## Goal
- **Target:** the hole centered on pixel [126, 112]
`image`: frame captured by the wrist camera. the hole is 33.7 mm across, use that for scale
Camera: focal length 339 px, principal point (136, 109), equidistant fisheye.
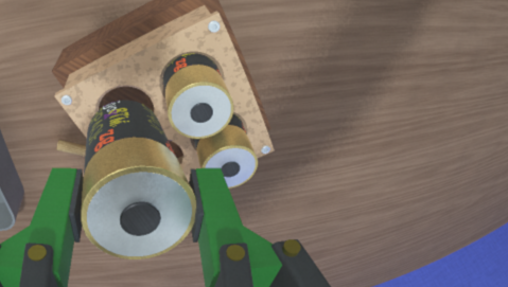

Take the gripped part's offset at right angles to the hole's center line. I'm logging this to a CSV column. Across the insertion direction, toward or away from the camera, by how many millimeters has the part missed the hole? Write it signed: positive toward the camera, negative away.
20
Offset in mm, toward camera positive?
20 mm
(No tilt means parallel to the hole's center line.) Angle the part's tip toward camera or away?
toward
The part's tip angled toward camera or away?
away
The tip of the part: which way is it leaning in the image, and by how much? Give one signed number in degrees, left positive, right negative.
5°
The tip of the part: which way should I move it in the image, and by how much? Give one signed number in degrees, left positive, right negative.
-5°
